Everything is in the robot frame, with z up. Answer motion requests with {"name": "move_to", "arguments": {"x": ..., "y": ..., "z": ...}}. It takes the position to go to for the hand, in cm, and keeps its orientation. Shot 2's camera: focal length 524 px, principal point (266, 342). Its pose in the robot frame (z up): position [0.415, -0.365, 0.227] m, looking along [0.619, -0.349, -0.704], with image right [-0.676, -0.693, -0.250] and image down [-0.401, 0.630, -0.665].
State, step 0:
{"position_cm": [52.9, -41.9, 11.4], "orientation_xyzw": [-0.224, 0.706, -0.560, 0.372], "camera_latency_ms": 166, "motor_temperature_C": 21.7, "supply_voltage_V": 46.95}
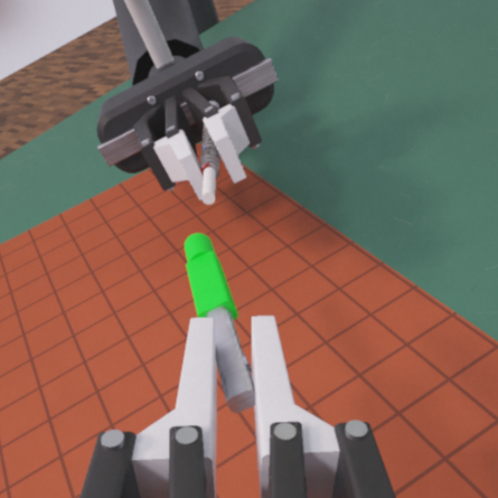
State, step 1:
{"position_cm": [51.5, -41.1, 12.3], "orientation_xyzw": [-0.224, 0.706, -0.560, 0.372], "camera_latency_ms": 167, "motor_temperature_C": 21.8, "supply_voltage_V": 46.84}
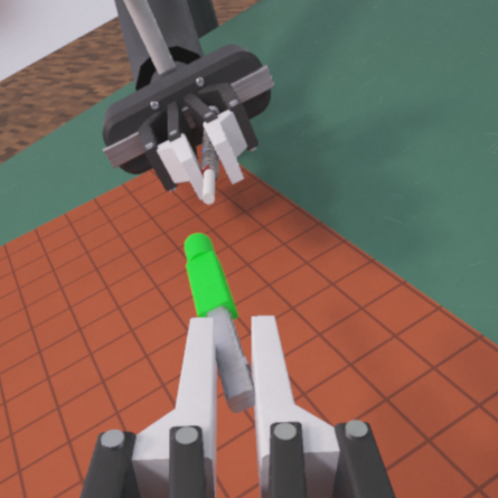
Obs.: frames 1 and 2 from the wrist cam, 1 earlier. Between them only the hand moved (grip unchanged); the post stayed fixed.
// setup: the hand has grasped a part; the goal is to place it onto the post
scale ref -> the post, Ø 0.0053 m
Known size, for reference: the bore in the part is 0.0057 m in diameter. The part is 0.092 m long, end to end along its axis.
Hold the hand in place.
{"name": "move_to", "arguments": {"x": 51.5, "y": -41.1, "z": 12.3}}
